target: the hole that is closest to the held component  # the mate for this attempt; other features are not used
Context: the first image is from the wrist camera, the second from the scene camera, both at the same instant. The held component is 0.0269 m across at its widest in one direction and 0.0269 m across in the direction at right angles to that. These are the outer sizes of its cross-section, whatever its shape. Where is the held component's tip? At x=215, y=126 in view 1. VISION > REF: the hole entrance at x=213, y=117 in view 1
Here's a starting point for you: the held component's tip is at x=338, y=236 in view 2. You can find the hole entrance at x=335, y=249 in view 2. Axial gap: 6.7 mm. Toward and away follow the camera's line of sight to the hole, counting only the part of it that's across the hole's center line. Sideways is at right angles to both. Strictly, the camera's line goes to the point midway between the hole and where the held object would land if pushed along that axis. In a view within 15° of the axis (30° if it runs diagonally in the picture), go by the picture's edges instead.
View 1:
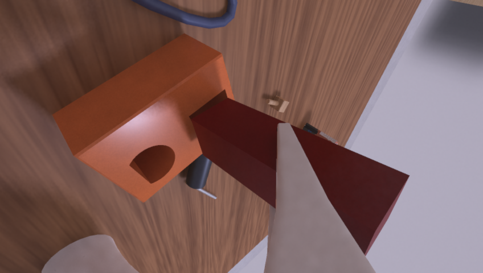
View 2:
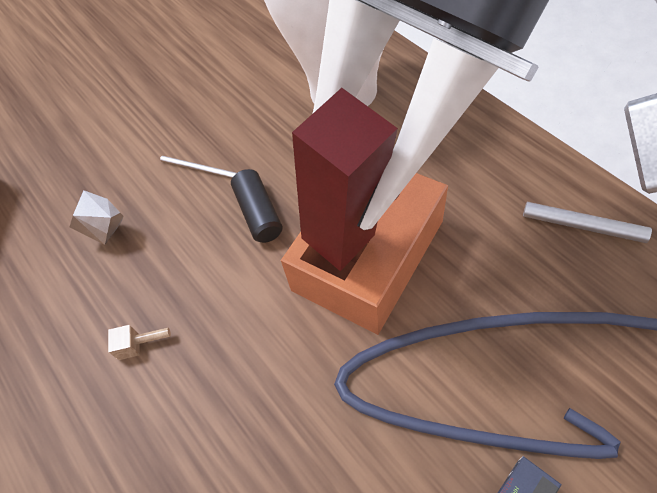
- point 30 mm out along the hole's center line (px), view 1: x=246, y=143
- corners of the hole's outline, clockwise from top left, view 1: x=188, y=116, x=224, y=89, x=233, y=118, x=203, y=143
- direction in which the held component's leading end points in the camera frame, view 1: [-0.69, -0.39, 0.61]
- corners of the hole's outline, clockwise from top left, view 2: x=326, y=220, x=370, y=239, x=344, y=280, x=299, y=259
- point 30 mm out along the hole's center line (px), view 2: x=330, y=217
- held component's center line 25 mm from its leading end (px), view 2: x=339, y=215
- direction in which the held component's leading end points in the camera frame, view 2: [-0.01, 0.39, 0.92]
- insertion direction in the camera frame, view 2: [0.09, 0.51, 0.85]
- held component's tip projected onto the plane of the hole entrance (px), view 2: x=339, y=243
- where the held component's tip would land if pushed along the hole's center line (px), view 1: x=208, y=121

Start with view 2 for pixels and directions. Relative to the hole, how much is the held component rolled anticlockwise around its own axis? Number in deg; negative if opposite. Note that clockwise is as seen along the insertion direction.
-12

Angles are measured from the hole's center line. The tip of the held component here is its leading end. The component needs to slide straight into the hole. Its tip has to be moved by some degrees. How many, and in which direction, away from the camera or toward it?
9 degrees, toward the camera.

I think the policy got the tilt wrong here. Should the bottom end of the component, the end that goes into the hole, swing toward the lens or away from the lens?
toward

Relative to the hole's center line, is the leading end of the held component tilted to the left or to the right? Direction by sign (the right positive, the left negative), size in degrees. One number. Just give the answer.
-5

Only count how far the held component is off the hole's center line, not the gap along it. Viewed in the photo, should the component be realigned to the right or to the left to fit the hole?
Left

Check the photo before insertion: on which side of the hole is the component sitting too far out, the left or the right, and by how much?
The right, 2.6 mm

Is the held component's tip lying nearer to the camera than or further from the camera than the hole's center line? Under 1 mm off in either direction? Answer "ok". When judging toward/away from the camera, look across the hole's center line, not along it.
further
